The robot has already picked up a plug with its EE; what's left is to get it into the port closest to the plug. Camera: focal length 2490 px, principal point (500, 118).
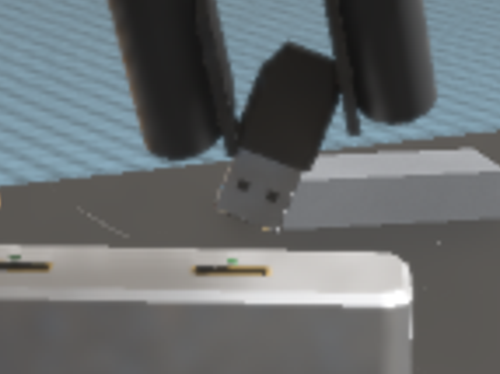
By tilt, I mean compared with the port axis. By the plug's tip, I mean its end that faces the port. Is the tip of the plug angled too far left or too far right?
Too far left
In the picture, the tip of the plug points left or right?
left
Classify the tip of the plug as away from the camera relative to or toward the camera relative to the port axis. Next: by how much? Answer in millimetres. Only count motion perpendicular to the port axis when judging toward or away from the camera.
Unclear from this view: probably between 5.0 mm toward and 5.0 mm away. I'd look again from closer, or from another side.
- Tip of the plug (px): (245, 218)
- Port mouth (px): (231, 270)
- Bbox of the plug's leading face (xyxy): [212, 202, 278, 233]
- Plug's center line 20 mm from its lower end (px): (288, 112)
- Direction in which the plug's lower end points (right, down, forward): [-0.38, 0.91, 0.15]
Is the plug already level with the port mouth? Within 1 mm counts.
No
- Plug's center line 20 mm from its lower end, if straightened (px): (248, 104)
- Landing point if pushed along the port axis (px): (244, 275)
